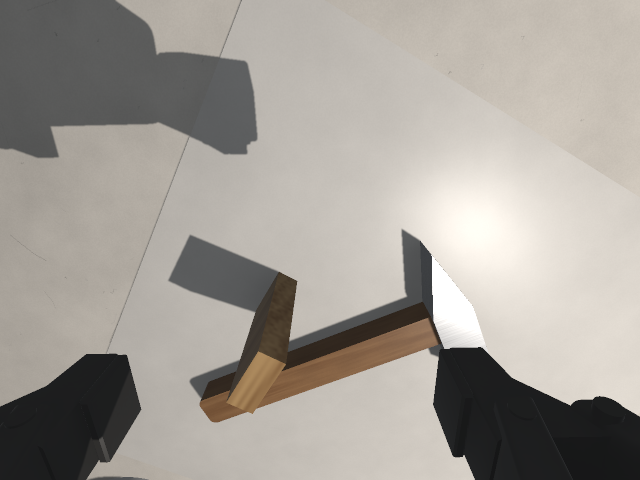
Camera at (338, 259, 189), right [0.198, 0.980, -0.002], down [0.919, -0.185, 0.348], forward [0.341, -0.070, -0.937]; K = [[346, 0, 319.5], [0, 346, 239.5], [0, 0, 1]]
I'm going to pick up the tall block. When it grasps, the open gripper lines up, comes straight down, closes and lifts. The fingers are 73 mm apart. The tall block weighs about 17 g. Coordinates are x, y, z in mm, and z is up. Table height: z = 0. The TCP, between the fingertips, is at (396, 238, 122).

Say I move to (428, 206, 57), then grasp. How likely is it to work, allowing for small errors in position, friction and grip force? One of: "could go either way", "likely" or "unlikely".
likely
